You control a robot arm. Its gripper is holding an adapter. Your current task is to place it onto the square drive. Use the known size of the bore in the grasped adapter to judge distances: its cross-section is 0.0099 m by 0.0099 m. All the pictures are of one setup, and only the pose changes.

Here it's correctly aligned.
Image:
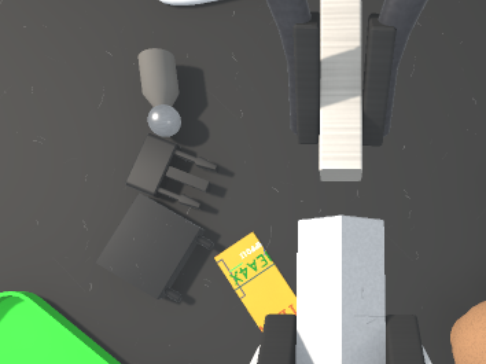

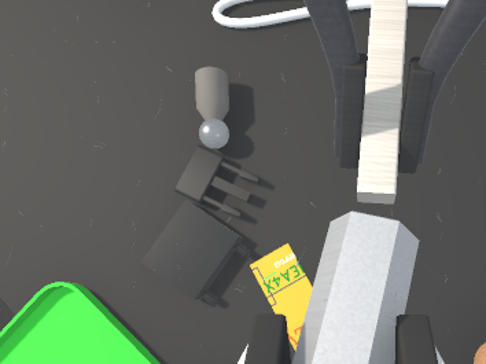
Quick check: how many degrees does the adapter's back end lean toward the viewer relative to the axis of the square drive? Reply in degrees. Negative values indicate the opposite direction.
8
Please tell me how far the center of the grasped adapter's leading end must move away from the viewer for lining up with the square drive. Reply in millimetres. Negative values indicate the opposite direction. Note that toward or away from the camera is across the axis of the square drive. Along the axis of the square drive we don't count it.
6.7
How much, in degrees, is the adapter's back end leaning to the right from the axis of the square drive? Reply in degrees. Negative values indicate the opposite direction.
-9
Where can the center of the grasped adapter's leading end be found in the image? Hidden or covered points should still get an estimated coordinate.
(374, 229)
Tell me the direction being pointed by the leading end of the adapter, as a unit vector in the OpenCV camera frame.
[0.25, -0.92, 0.30]
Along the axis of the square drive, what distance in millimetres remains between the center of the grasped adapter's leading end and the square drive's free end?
9.5 mm

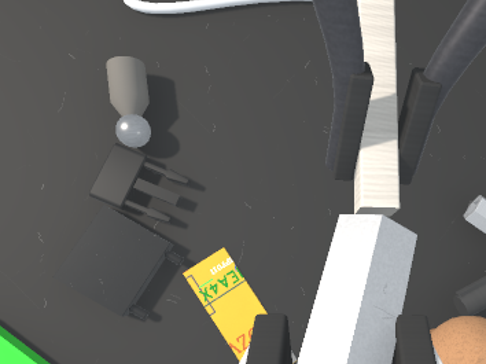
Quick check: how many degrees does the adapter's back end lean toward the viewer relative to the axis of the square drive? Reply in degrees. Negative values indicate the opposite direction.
16
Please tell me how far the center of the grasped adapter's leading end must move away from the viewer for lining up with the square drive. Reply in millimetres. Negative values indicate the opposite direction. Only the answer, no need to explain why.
1.3
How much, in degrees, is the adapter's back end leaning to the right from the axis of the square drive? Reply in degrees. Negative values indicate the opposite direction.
-13
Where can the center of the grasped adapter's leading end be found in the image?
(375, 232)
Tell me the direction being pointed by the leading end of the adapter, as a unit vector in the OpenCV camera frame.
[0.26, -0.88, 0.39]
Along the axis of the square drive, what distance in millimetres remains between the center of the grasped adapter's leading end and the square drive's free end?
5.4 mm

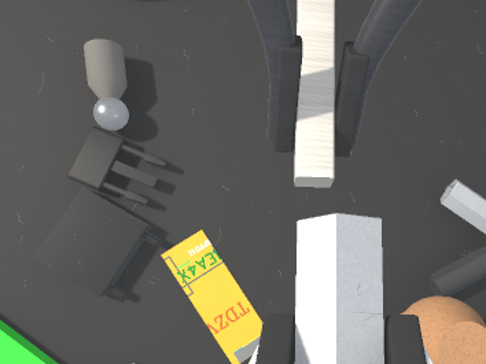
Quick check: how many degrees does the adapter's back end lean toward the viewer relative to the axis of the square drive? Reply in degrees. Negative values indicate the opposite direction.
4
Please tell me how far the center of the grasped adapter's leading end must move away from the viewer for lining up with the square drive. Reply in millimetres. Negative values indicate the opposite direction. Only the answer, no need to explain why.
9.6
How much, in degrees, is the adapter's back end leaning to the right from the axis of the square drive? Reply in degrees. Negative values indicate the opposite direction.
0
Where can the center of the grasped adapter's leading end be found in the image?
(341, 224)
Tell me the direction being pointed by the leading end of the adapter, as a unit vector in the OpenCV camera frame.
[0.01, -0.98, 0.21]
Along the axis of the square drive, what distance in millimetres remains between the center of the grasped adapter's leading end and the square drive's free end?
12.6 mm

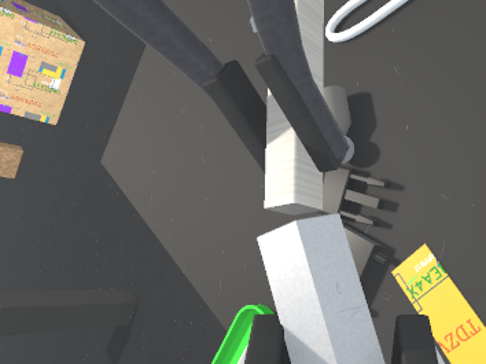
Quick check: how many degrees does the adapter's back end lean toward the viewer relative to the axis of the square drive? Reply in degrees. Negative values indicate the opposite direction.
2
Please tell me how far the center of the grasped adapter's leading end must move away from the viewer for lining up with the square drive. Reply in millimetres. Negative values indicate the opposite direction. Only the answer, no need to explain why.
-1.8
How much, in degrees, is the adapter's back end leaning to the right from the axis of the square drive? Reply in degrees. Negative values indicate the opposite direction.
17
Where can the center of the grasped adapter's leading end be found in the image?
(300, 228)
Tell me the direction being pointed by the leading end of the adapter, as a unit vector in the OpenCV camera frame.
[-0.28, -0.95, 0.15]
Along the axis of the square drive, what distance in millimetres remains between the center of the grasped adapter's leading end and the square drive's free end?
4.0 mm

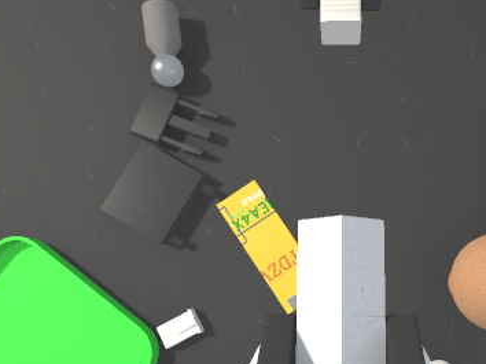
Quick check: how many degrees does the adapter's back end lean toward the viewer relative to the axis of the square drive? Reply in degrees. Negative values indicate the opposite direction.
0
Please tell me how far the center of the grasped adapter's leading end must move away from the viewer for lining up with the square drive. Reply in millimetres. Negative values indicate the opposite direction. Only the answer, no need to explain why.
0.1
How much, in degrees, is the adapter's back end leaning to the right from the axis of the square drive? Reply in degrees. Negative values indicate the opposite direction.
0
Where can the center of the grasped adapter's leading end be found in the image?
(340, 223)
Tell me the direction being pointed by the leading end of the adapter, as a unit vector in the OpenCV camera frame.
[0.00, -0.99, 0.15]
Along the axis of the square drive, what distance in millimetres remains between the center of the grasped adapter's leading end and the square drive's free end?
46.5 mm

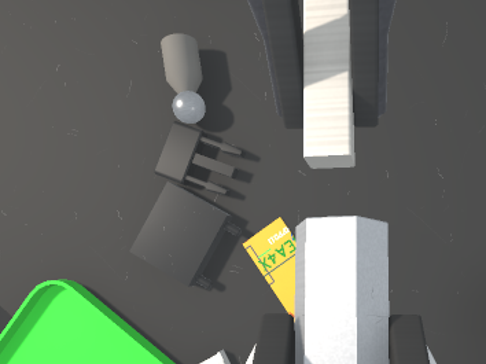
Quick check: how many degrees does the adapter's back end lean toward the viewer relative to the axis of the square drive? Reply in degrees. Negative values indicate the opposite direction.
3
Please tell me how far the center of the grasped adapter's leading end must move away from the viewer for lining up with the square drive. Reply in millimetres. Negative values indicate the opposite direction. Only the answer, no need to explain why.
-9.6
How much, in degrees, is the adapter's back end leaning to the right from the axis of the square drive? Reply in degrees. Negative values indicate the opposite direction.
-1
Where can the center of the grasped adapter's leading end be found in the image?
(340, 223)
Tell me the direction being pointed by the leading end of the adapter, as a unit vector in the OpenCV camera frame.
[0.00, -0.99, 0.15]
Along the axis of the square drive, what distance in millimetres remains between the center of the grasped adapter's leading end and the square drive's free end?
11.6 mm

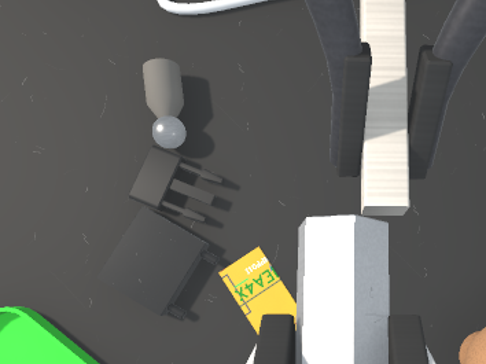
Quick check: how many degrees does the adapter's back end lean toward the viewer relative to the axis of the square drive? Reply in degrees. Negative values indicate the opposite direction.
1
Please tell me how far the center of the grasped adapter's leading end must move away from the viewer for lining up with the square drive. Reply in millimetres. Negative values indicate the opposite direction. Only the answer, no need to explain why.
-3.5
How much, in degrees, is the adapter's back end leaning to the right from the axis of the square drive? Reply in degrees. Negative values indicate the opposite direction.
0
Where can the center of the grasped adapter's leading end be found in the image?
(342, 224)
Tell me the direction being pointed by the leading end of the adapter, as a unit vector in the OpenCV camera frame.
[0.02, -0.98, 0.18]
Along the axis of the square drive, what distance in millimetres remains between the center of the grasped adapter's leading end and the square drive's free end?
2.2 mm
